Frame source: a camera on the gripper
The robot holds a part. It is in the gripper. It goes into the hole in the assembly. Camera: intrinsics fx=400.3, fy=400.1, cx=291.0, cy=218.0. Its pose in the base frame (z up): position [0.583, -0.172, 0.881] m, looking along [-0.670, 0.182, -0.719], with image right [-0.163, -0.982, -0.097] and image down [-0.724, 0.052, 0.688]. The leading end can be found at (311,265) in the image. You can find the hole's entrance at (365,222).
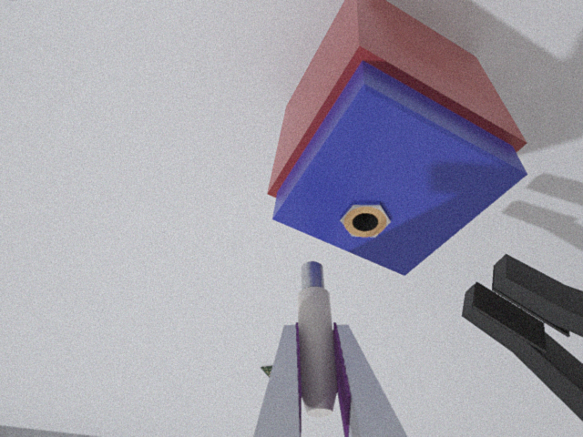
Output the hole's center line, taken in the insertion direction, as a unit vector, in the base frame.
[0.00, 0.00, -1.00]
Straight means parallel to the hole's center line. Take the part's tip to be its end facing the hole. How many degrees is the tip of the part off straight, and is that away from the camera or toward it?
3°, toward the camera
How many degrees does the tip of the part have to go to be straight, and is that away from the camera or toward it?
3°, away from the camera
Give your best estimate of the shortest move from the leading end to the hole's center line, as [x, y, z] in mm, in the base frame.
[21.9, -21.8, 0.0]
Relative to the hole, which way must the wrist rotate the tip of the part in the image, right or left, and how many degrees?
Right, 6 degrees
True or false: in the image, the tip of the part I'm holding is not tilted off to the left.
False
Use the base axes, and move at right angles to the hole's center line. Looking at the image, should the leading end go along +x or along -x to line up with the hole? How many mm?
22 mm +x
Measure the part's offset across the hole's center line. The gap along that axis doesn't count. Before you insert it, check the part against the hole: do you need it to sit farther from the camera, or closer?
Closer
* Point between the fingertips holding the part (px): (315,341)
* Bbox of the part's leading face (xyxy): [304, 260, 319, 270]
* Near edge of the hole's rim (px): (366,212)
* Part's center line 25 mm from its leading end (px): (314,322)
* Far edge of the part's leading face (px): (312,270)
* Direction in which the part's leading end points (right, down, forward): [-0.01, -0.73, 0.69]
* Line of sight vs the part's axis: 53°
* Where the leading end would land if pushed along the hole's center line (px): (312,264)
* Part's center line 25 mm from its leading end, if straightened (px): (307,320)
